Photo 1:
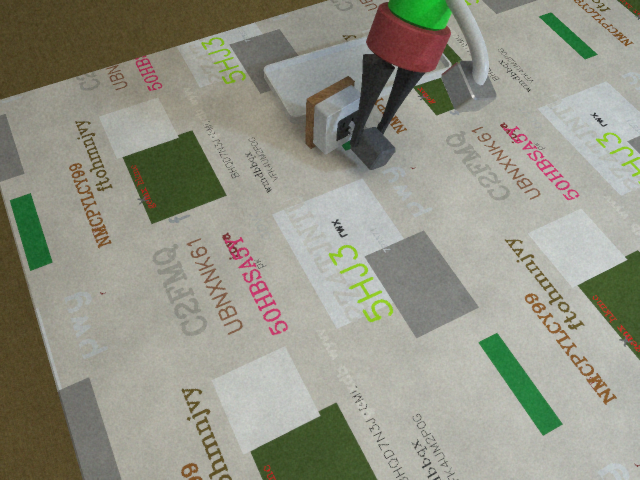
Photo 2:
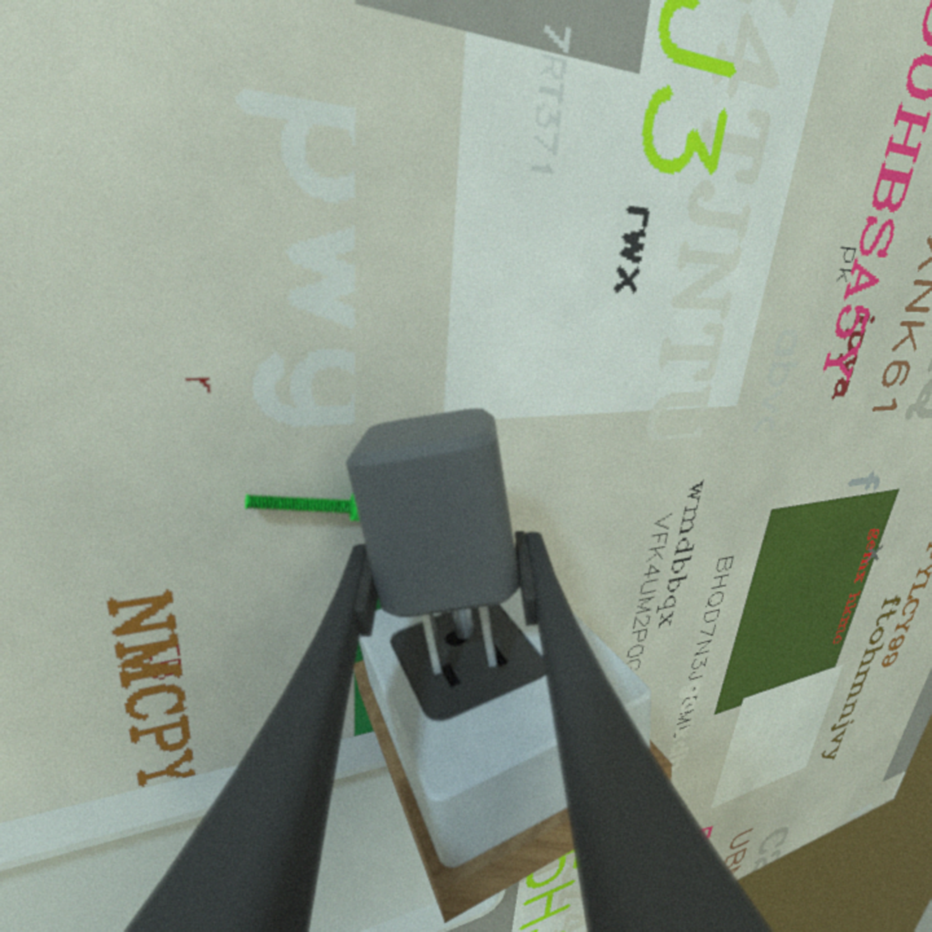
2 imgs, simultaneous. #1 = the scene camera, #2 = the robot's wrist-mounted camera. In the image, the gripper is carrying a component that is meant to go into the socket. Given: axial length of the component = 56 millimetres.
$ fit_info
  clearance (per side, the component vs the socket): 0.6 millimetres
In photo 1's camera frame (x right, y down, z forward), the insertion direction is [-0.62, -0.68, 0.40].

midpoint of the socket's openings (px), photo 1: (347, 125)
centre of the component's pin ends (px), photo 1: (351, 125)
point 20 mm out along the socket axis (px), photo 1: (359, 136)
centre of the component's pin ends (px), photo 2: (465, 648)
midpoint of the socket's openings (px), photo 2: (465, 652)
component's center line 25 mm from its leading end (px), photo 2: (447, 556)
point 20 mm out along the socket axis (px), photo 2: (456, 587)
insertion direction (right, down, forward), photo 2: [0.11, 0.90, 0.42]
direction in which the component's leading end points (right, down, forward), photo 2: [0.16, 0.94, 0.30]
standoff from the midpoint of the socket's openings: 4.9 mm
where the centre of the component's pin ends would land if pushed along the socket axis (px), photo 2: (468, 664)
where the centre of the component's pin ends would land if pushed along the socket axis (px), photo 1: (348, 122)
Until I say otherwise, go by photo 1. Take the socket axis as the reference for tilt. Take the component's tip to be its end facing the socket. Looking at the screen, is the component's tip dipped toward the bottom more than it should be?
No
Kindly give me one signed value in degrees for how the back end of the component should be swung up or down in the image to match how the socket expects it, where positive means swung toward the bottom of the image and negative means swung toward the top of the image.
-4°
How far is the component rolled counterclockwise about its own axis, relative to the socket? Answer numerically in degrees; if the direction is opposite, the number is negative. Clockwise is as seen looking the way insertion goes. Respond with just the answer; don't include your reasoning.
-24
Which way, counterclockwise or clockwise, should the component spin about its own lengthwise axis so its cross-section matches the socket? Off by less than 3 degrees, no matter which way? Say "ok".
counterclockwise
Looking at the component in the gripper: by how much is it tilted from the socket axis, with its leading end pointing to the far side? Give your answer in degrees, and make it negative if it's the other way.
-6
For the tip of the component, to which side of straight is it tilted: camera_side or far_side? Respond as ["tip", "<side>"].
["tip", "camera_side"]
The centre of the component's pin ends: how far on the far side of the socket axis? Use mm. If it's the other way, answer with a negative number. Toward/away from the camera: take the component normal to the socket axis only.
-2.8
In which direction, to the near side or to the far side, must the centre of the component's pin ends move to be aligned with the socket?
far side
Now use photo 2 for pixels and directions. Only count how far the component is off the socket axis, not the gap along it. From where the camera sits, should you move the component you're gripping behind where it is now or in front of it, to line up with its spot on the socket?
Behind
